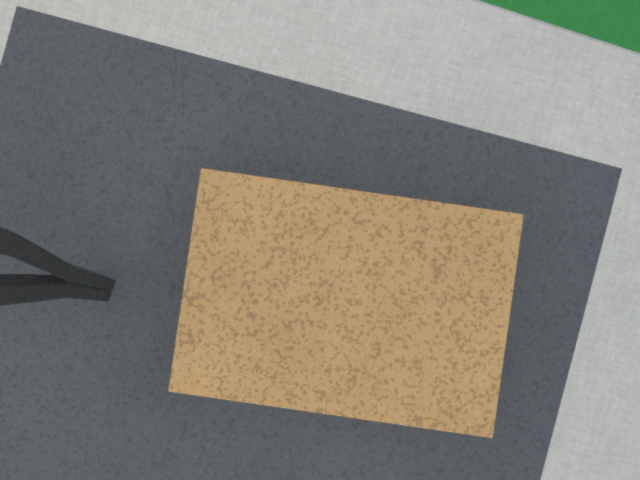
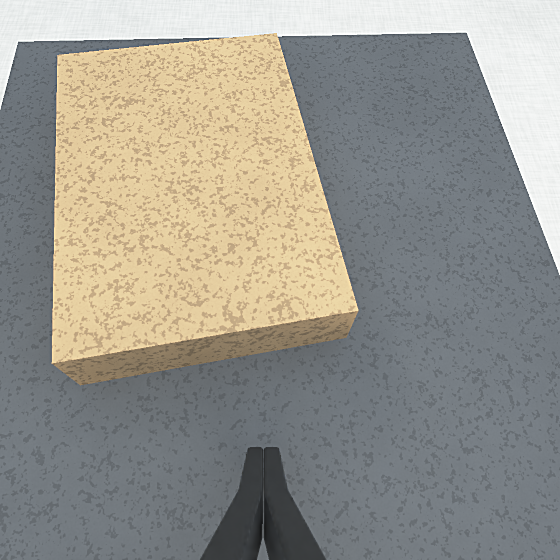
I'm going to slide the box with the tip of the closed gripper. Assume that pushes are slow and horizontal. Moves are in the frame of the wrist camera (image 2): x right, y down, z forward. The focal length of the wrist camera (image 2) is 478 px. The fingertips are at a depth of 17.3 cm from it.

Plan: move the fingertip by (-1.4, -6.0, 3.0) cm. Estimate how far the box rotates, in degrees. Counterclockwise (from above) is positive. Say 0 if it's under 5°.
0
